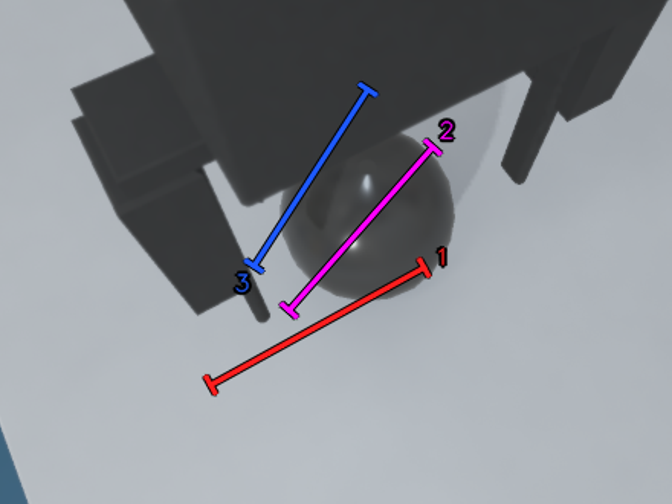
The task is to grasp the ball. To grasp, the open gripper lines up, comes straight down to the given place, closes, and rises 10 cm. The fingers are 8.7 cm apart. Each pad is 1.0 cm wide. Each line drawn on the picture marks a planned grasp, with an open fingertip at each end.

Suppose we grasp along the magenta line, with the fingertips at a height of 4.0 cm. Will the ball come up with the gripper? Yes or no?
Yes
